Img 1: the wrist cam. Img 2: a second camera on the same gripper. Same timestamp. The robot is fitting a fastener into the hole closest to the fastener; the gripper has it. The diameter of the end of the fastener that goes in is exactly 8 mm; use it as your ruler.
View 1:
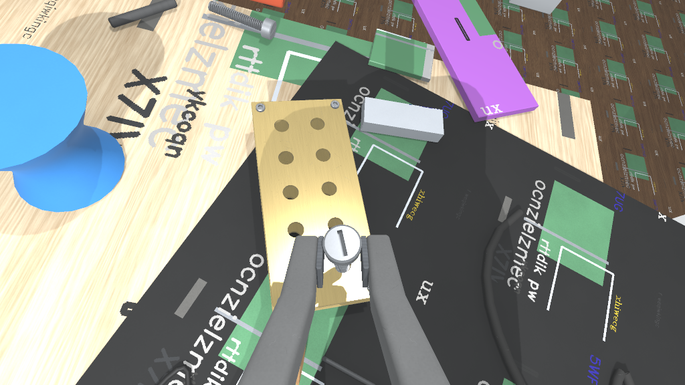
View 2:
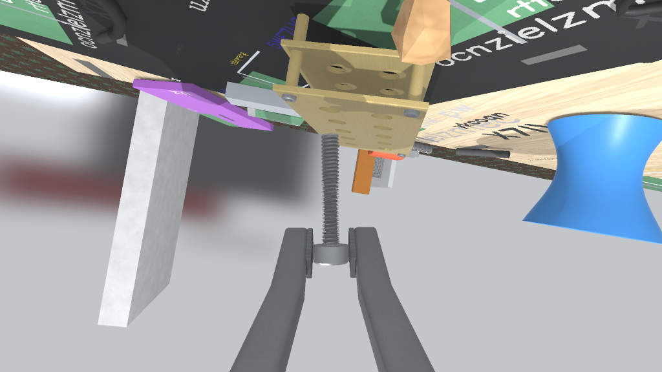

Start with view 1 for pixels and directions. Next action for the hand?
Swing the fastener's rear end 10.1 degrees right and 3.0 degrees up in the image, pivoting on its tip. Shift the fastener 2.3 mm right and 3.2 mm up in the image. Then guide it straight in.
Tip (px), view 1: [342, 265]
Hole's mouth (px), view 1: [342, 264]
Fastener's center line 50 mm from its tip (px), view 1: [342, 245]
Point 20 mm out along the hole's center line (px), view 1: [349, 256]
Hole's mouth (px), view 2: [329, 109]
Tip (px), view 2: [330, 135]
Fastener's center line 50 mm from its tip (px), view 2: [330, 251]
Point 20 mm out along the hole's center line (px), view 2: [321, 154]
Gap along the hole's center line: 11.6 mm
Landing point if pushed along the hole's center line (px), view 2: [334, 109]
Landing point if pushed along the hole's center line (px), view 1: [338, 269]
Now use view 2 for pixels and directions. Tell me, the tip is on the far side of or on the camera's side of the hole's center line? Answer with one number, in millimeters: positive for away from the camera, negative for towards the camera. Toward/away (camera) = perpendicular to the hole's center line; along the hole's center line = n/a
-3.3
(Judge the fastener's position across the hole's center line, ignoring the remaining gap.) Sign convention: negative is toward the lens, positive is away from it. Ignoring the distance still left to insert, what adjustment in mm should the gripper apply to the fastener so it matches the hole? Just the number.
3.3
